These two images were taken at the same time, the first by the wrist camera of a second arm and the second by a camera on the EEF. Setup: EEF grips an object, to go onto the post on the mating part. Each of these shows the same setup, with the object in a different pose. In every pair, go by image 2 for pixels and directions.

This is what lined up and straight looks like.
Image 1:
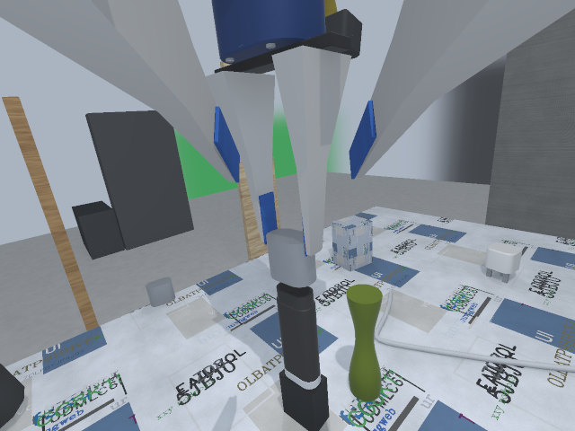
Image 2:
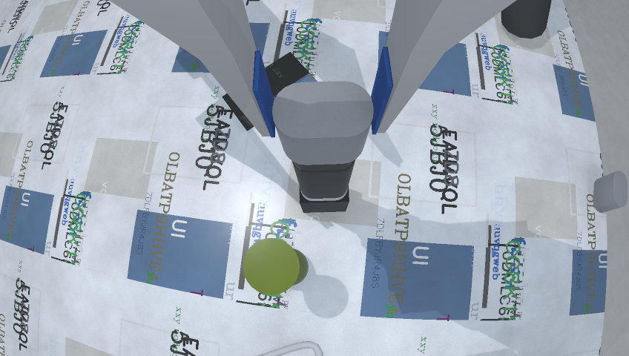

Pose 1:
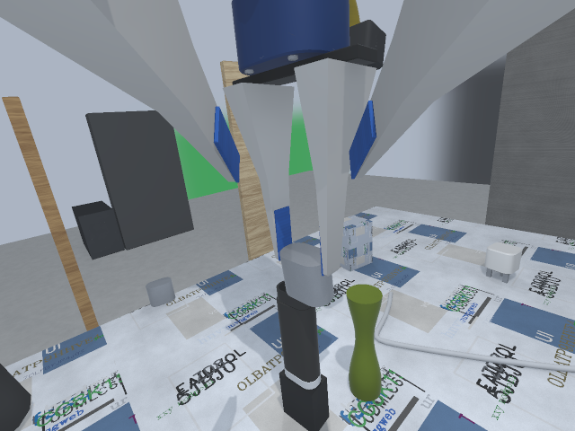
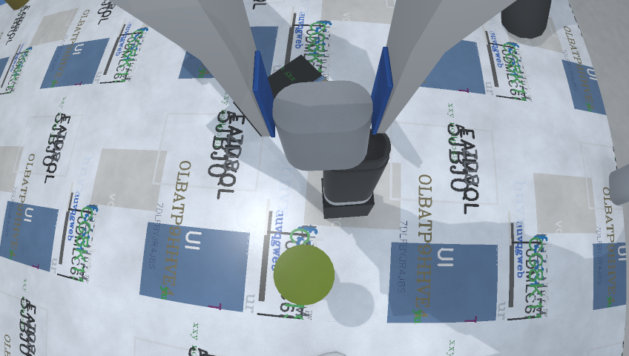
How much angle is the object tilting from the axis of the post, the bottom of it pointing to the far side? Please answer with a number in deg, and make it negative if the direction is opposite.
-6.1
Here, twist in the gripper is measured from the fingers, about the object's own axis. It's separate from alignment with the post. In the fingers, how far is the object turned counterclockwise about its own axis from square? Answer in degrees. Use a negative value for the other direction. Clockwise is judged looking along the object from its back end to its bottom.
-0.1
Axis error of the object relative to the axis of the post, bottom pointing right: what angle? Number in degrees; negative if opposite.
2.6
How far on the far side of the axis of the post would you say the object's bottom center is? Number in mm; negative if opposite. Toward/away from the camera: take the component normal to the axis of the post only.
-2.8
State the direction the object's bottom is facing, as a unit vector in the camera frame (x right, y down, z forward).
[0.07, 0.38, 0.92]

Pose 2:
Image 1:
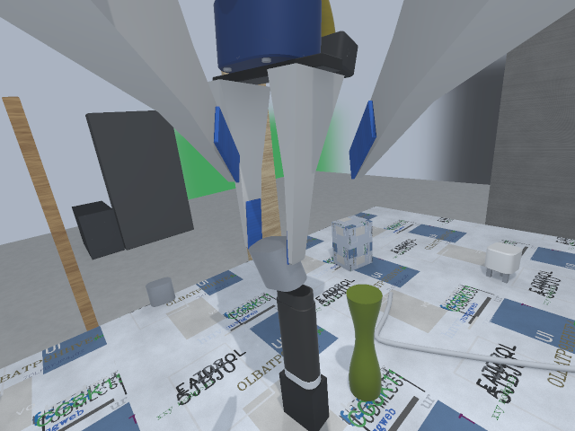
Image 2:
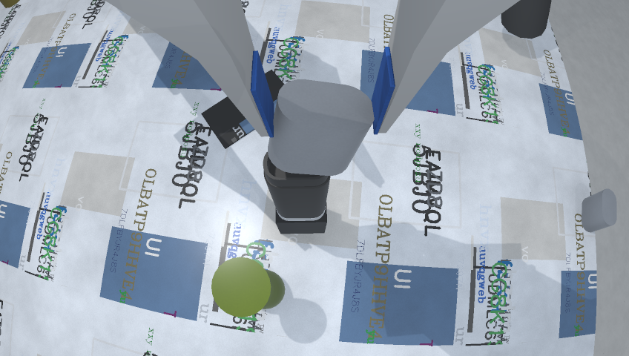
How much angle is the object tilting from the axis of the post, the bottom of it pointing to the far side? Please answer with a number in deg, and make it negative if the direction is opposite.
-10.3
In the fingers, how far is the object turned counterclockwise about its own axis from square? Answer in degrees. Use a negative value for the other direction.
1.7
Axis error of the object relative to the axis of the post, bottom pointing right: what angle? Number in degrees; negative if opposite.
-12.5
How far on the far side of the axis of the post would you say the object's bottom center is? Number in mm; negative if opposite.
2.2
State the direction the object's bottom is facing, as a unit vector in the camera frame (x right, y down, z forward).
[-0.22, 0.49, 0.85]
